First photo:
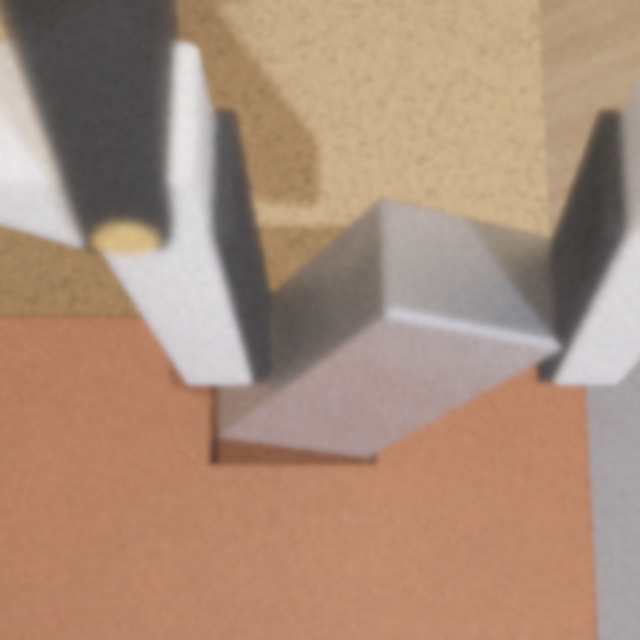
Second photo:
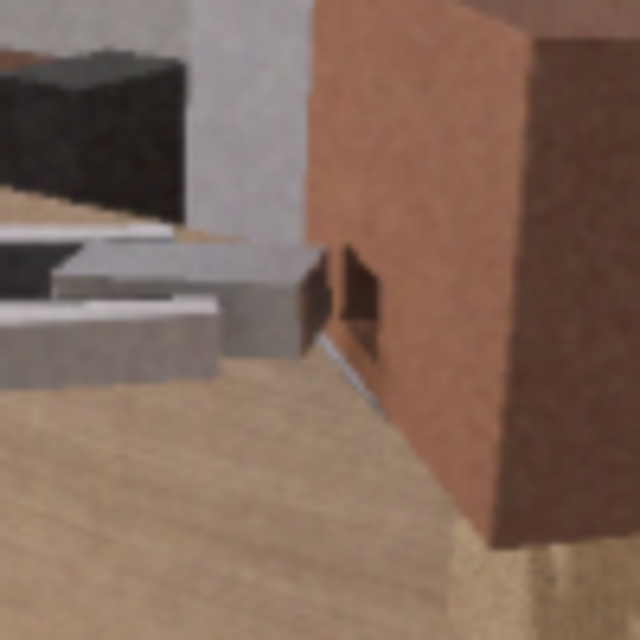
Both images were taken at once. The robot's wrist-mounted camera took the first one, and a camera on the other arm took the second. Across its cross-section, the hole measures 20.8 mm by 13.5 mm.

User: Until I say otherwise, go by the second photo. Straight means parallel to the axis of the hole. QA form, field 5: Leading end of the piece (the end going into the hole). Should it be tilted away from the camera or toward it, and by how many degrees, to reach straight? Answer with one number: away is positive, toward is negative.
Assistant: 28°
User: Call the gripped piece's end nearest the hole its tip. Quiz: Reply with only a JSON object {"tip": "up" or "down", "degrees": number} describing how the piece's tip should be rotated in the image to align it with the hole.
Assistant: {"tip": "up", "degrees": 5}
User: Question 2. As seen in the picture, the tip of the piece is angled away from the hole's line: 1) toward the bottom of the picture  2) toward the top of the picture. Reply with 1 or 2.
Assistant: 1
